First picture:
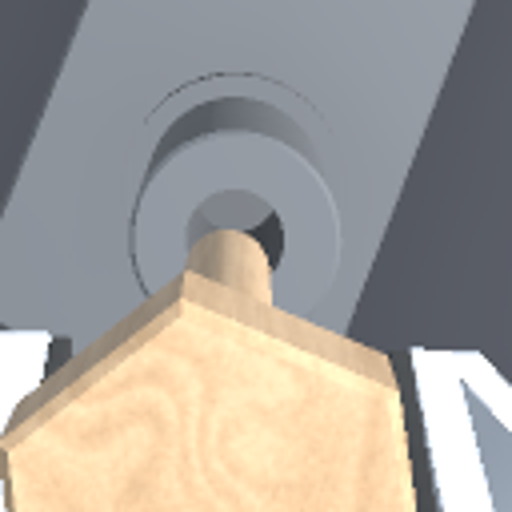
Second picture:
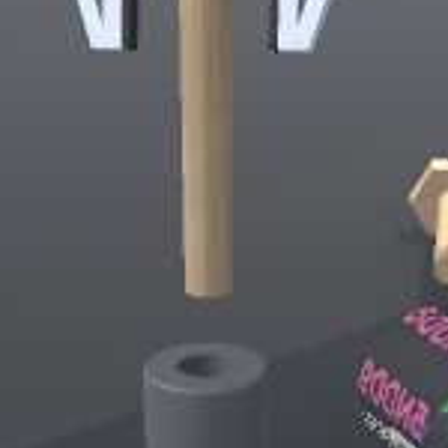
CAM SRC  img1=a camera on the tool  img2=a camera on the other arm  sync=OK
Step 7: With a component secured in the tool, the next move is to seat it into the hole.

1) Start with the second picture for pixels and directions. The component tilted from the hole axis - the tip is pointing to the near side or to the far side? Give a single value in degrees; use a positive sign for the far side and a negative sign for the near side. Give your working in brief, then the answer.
If it were straight, the component would be seen about 69° from end-on
It's seen about 69° from end-on
Its tail end leans 69 - 69 = 0°
Answer: 0

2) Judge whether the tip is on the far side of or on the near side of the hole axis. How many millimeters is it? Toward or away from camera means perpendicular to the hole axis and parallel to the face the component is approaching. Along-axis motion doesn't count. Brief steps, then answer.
Tip at (208, 289), hole at (205, 365)
Gap along the axis ≈ 10.6 mm
Pushed straight in, it lands at (209, 364)
Its miss has a component of 0.9 px to the far side
Scale that way ≈ 3.03 px/mm
Offset = 0.9 / 3.03 = 0.3 mm
Answer: far side, 0.3 mm

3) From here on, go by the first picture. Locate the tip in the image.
(227, 273)

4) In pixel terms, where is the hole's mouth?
(234, 239)

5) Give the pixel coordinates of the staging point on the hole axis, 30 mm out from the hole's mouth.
(233, 333)

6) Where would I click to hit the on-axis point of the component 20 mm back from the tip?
(223, 342)

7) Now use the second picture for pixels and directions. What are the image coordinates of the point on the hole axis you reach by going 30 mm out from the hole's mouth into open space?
(201, 143)

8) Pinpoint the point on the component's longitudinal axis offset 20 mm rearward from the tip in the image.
(206, 137)

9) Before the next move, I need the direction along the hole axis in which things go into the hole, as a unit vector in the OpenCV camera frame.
[0.05, 0.92, 0.39]

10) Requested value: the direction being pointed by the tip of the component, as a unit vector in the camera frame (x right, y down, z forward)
[0.04, 0.92, 0.39]

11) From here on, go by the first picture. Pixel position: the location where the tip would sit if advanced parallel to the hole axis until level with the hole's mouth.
(228, 244)
